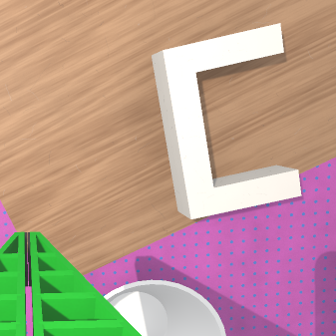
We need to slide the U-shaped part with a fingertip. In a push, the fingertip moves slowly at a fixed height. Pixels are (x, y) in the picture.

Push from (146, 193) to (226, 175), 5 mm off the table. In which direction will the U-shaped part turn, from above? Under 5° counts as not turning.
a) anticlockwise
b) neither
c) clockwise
a
